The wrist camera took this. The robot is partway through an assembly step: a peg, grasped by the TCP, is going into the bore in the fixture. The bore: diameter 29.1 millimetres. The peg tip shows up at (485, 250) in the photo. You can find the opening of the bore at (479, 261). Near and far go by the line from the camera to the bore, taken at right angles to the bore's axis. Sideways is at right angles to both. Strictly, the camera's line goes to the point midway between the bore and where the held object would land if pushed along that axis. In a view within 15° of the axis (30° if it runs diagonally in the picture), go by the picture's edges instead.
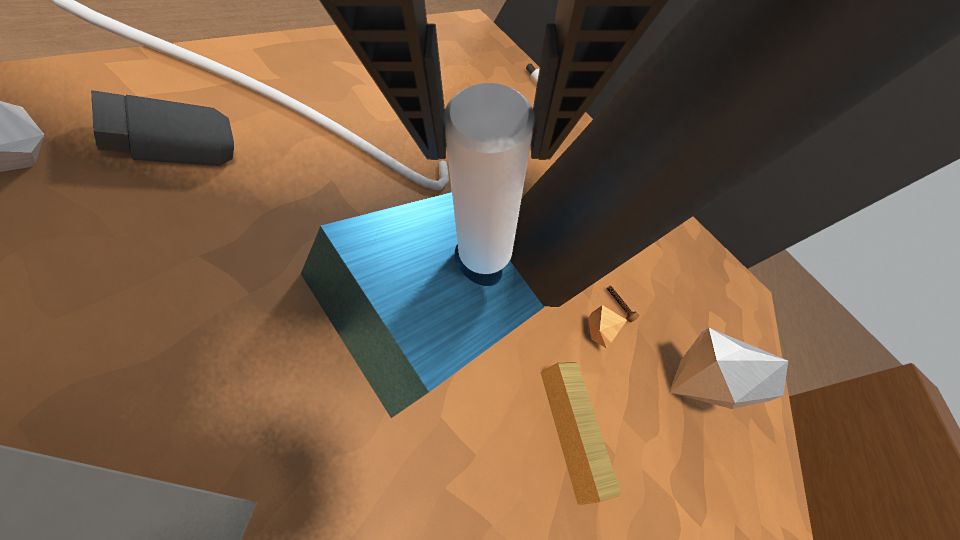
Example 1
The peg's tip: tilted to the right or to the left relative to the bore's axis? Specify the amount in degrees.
right, 17°
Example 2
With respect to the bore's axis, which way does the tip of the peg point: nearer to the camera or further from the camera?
further
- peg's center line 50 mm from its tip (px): (486, 193)
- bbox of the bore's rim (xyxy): [454, 238, 502, 286]
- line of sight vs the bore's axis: 48°
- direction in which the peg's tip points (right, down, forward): [0.00, 0.40, 0.92]
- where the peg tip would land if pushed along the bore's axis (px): (476, 260)
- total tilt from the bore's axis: 34°
